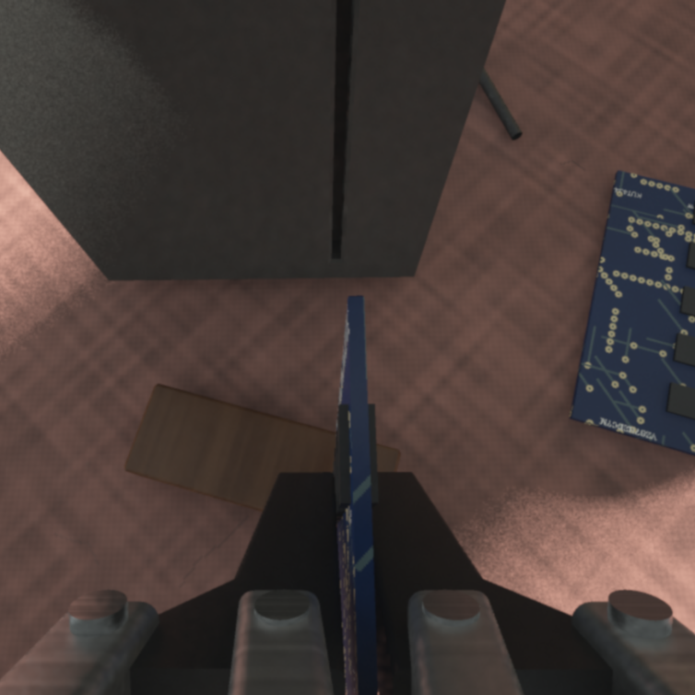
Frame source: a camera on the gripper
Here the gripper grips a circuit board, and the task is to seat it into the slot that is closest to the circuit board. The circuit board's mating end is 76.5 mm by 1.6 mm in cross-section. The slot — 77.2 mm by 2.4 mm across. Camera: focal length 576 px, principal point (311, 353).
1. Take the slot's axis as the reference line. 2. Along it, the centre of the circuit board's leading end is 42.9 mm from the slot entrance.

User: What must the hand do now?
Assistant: It's lined up and straight, so push it straight in.

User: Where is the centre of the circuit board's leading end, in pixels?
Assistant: (344, 391)

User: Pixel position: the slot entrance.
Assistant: (339, 164)

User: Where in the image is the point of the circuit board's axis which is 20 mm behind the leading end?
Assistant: (347, 520)

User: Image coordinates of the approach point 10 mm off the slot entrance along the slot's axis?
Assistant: (340, 212)

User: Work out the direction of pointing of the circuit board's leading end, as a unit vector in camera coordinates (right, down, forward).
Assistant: [0.00, -0.95, 0.31]

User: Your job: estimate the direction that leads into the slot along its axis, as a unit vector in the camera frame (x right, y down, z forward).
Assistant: [0.00, -0.95, 0.31]

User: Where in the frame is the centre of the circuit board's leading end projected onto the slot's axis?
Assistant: (344, 391)

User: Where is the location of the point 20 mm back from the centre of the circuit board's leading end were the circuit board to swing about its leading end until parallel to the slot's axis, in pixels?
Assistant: (346, 520)

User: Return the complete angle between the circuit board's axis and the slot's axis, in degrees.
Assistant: 0.1°
